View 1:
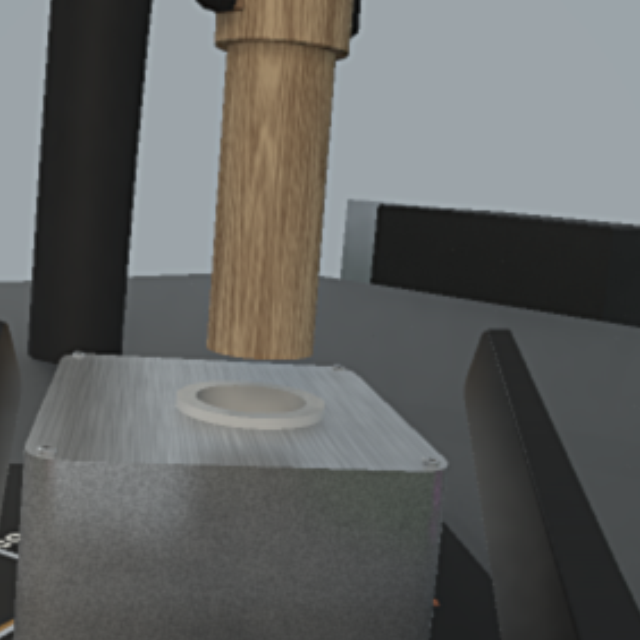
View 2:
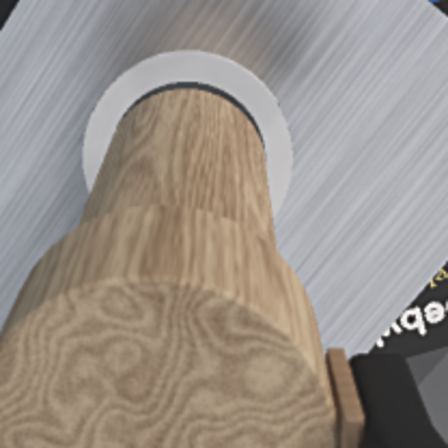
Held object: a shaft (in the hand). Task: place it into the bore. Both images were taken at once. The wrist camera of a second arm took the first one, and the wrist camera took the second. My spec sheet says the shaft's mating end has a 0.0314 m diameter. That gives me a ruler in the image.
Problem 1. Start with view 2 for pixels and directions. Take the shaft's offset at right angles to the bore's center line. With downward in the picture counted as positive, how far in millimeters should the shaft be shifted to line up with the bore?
+2.0 mm
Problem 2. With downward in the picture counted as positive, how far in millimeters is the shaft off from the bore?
-2.0 mm
